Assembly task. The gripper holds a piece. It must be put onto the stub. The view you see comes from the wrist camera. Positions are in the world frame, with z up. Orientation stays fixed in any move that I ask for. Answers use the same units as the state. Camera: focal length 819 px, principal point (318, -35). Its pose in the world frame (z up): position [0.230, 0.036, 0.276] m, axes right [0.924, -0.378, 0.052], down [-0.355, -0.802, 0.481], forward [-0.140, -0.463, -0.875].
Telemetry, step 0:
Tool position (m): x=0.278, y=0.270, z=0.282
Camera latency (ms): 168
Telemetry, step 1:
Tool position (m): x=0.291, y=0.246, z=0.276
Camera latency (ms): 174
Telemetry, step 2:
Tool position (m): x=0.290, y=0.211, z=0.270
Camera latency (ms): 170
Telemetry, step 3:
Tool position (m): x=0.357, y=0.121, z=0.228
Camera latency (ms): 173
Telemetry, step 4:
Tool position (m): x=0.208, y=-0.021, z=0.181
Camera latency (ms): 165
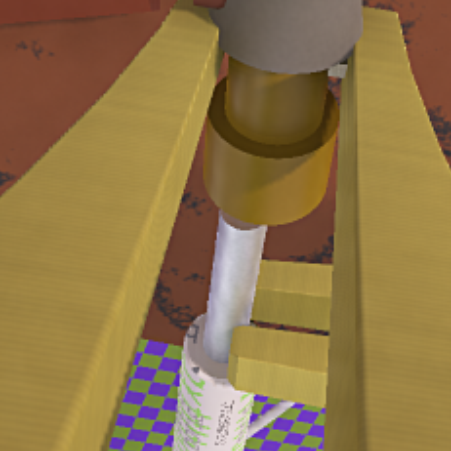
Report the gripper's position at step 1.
x=0.291, y=0.246, z=0.276
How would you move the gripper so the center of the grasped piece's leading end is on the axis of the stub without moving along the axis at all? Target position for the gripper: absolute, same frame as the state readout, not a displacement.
x=0.206, y=-0.020, z=0.178
